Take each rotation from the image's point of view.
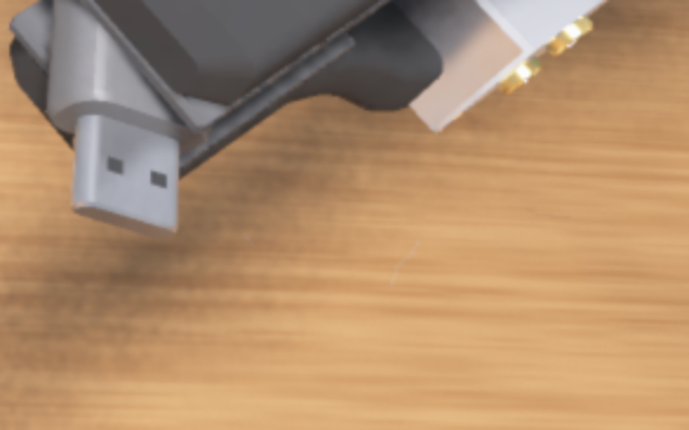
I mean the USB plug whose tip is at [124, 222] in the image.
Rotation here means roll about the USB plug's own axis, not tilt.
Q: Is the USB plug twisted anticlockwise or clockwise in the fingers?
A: clockwise
